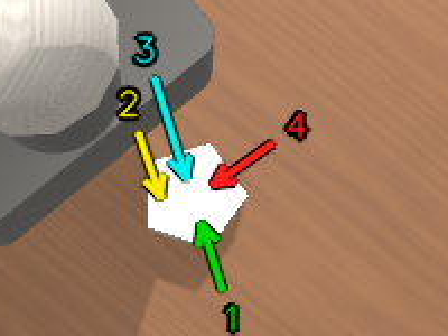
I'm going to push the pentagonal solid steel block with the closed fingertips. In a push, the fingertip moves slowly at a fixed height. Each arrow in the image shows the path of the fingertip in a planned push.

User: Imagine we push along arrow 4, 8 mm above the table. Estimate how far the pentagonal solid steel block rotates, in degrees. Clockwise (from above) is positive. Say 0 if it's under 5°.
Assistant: 0

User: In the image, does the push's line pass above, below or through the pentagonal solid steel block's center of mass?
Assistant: Through it

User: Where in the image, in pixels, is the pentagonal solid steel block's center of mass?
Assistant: (192, 197)

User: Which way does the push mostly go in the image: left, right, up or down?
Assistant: left

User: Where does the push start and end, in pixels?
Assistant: From (271, 144) to (213, 184)
